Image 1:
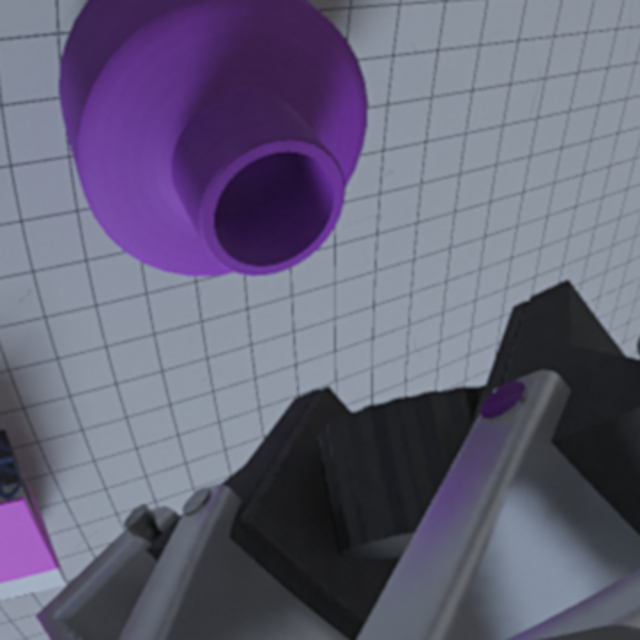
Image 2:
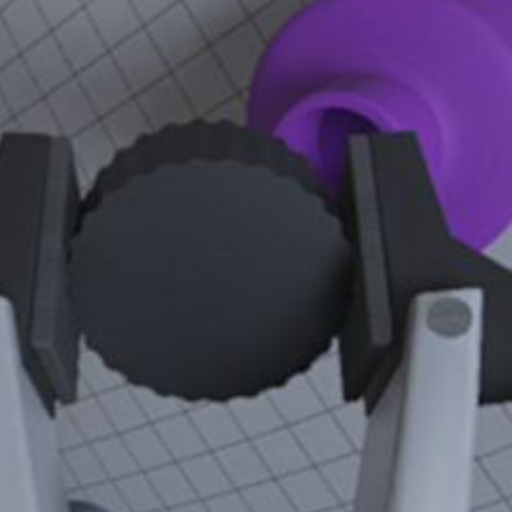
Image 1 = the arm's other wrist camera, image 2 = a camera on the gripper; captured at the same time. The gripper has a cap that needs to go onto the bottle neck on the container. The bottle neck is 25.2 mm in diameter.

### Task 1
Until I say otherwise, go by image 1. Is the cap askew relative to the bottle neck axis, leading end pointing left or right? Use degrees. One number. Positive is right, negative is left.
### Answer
29.2
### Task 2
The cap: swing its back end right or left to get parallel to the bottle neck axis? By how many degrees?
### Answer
Right, 29.2 degrees
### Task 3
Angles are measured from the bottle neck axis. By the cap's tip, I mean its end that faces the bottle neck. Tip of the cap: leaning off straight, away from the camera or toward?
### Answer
Toward
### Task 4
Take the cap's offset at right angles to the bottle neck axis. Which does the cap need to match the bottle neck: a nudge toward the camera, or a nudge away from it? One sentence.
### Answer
It needs a nudge toward the camera.
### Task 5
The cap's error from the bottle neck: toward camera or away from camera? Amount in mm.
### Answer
Away from camera, 5 mm.
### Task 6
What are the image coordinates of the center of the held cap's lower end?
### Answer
(444, 425)
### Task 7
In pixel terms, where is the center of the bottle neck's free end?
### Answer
(275, 211)
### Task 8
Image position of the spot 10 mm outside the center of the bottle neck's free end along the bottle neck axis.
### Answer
(303, 249)
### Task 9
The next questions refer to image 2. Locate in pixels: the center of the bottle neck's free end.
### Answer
(337, 167)
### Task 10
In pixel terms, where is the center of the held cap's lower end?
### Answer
(208, 237)
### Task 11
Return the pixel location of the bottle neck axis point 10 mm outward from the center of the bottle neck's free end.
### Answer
(310, 186)
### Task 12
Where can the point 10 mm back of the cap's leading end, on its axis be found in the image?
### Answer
(209, 272)
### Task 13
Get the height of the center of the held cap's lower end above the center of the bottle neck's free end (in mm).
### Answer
43 mm
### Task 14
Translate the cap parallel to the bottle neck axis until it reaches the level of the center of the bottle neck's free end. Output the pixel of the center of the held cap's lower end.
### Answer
(351, 145)
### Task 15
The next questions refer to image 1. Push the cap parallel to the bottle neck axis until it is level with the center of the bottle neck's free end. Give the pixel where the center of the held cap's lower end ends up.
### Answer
(287, 231)
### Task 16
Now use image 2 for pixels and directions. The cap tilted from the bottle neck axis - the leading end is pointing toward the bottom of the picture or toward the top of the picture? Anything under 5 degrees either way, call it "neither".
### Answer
neither
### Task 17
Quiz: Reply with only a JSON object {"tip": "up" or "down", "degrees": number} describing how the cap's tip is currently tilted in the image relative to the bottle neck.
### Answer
{"tip": "up", "degrees": 2.1}
